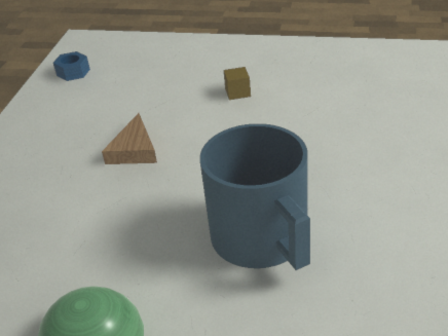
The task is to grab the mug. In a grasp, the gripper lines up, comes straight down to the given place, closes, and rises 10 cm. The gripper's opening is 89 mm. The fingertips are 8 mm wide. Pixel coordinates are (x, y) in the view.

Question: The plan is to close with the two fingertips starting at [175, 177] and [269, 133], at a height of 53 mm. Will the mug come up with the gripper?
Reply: No.
